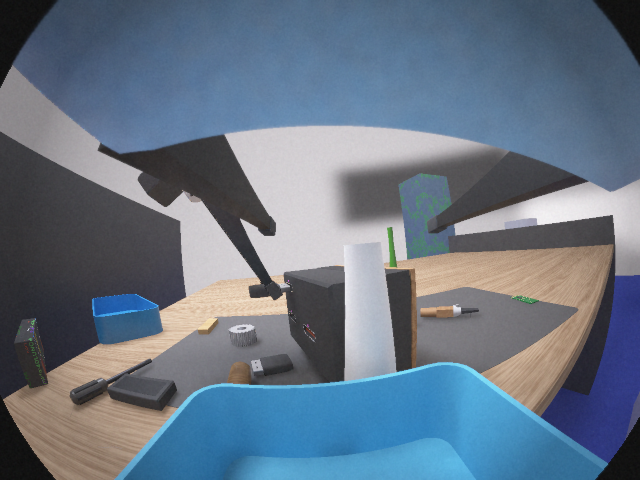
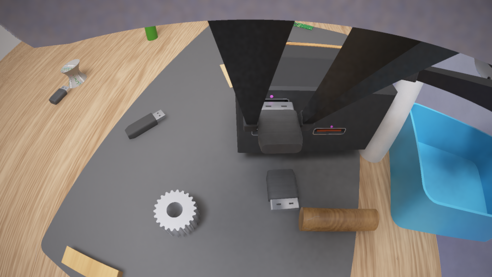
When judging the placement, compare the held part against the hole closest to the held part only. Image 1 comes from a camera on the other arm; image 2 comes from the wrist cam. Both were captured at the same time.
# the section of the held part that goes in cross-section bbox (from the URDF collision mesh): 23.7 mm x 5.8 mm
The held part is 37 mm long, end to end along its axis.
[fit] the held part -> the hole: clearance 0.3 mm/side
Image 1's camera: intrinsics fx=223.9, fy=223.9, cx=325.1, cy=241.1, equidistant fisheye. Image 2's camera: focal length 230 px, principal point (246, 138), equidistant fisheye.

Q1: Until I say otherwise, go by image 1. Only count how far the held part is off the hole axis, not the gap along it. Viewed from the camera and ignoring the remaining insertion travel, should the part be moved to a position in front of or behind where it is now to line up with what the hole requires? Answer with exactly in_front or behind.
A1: behind
